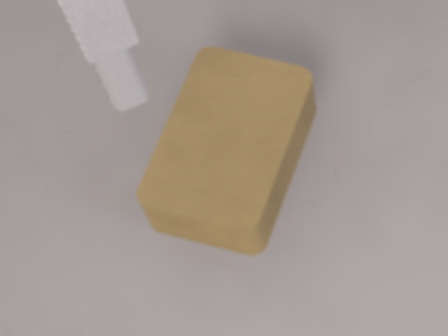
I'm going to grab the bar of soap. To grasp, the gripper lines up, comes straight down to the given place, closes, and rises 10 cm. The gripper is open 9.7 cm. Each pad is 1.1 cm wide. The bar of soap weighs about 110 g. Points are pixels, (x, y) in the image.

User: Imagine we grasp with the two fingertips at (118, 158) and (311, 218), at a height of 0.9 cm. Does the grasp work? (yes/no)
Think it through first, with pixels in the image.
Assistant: Way in: clear.
The fingers overlap it by 1.7 cm from their tips.
Width at the pads: 5.7 cm
Once gripped, the pads press on it head-on.
Weight: about 110 g
Center of mass: (230, 149), 2.0 cm horizontally from the middle of where it's gripped
The pads can hold that.
Answer: yes
